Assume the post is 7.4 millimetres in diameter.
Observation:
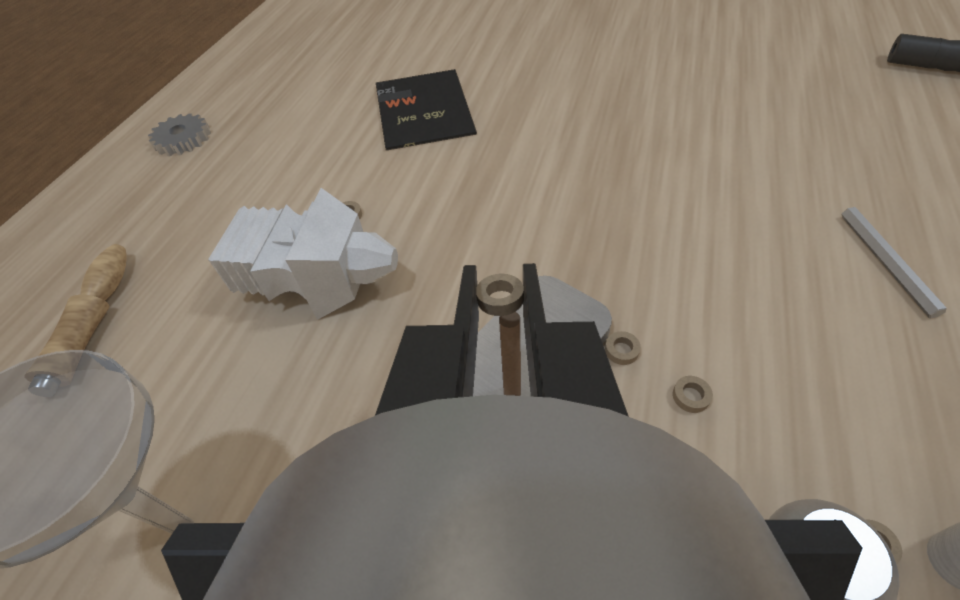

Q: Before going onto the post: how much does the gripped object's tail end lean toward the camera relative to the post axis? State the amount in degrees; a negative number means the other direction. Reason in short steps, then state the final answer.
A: Leading end at (500, 300)
10 mm back along its center line: (498, 277)
If it were straight, that would be at (499, 280)
The difference has a component of 3.9 px away from the camera
At about 2.43 px/mm, that's 3.9 / 2.43 = 1.6 mm
Its tail end leans asin(1.6 / 10) = 9° that way, so its leading end points toward the camera
Answer: -9
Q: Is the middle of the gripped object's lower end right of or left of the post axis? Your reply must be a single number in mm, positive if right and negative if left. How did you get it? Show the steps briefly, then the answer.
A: Leading end at (500, 300), post at (509, 318)
Gap along the axis ≈ 10.2 mm
Pushed straight on, it lands at (501, 318)
Its miss has a component of 8.0 px left
Scale that way ≈ 2.91 px/mm
Offset = 8.0 / 2.91 = 2.7 mm
Answer: -2.7
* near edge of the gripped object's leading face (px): (501, 316)
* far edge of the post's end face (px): (509, 310)
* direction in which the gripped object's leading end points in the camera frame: [0.10, 0.73, 0.68]
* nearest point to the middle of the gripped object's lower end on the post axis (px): (509, 300)
